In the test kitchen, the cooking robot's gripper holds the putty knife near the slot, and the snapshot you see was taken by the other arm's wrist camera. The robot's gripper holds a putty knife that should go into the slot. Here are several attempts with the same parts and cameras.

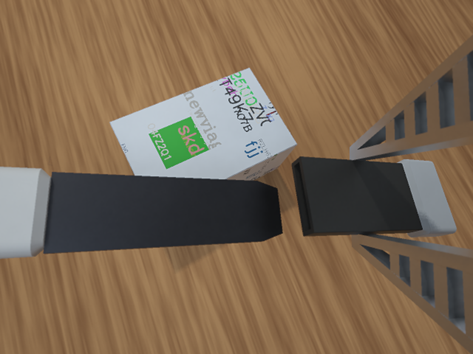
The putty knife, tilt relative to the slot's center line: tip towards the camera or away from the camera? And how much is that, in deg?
6° away
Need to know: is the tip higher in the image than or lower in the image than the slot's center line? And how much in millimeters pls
4.9 mm lower
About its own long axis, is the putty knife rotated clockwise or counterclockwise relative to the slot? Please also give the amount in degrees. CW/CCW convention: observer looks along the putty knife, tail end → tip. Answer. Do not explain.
5° clockwise
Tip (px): (279,210)
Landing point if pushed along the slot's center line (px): (283,210)

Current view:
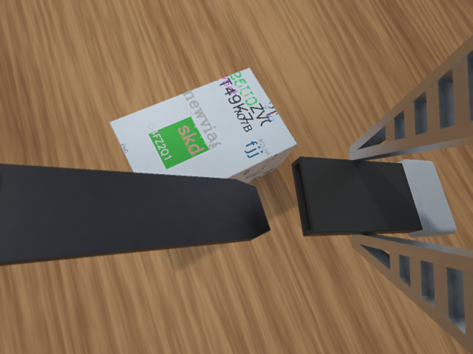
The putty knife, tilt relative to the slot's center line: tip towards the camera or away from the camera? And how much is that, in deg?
19° away
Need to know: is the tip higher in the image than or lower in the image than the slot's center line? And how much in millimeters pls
4.2 mm lower
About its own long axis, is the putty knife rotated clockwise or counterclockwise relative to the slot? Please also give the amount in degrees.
11° counterclockwise
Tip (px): (262,208)
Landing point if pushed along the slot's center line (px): (287,208)

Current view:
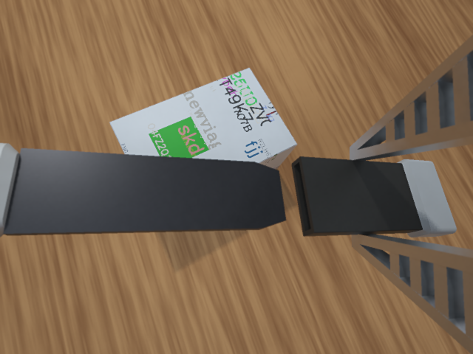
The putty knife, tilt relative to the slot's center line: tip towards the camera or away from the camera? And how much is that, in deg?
0°
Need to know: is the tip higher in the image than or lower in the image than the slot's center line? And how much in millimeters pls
0.0 mm
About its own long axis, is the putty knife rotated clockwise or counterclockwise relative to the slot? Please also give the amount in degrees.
0°
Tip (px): (281,195)
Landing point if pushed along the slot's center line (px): (301,195)

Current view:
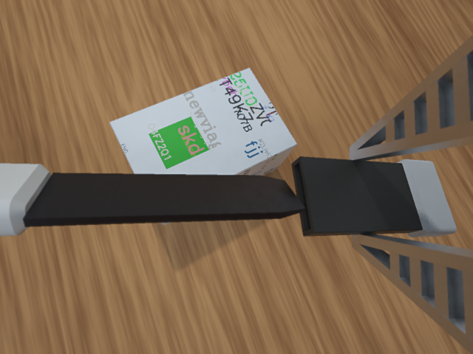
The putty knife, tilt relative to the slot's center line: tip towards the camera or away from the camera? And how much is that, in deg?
3° towards
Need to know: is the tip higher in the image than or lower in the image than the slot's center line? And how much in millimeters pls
0.2 mm higher
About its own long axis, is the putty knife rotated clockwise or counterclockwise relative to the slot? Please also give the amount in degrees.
39° counterclockwise
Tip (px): (294,194)
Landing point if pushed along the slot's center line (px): (302,194)

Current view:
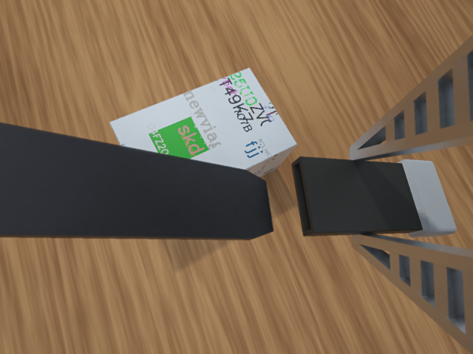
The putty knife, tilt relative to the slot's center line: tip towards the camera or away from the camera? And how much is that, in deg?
18° away
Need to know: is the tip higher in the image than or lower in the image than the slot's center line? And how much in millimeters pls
3.2 mm lower
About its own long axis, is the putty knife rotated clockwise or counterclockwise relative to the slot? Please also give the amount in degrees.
1° counterclockwise
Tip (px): (268,205)
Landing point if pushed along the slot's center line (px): (300,206)

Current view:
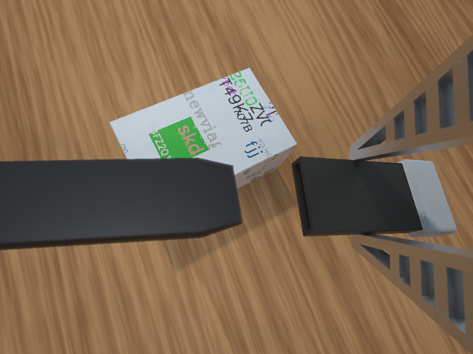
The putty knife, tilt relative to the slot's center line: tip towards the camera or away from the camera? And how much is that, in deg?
10° towards
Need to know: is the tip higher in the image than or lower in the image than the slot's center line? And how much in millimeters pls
0.5 mm higher
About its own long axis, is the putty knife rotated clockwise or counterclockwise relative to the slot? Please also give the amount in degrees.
22° counterclockwise
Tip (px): (237,192)
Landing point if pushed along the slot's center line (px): (342,194)

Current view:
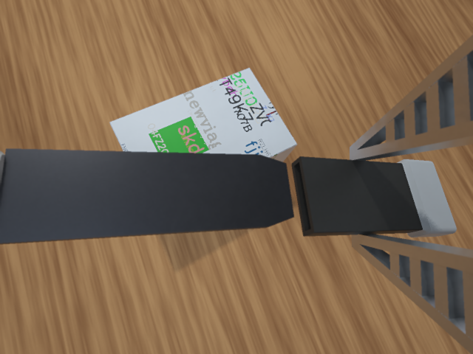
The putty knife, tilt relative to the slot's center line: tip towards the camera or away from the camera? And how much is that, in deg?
1° towards
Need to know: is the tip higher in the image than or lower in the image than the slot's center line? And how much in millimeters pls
1.6 mm higher
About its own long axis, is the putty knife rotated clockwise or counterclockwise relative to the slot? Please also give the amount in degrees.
4° clockwise
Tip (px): (289,189)
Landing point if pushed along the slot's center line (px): (312,190)

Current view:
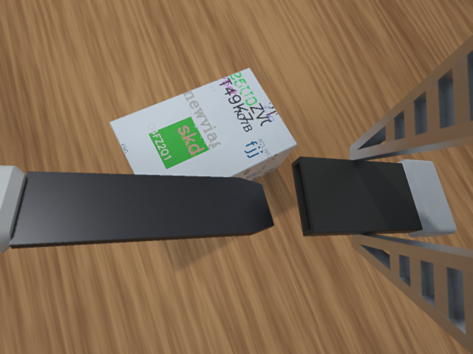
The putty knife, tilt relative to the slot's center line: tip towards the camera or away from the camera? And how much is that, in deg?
4° away
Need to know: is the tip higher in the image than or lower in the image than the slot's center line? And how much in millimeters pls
3.0 mm lower
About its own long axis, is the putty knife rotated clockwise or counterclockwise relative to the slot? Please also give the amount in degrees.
15° counterclockwise
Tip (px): (267,204)
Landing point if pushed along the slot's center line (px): (287,204)
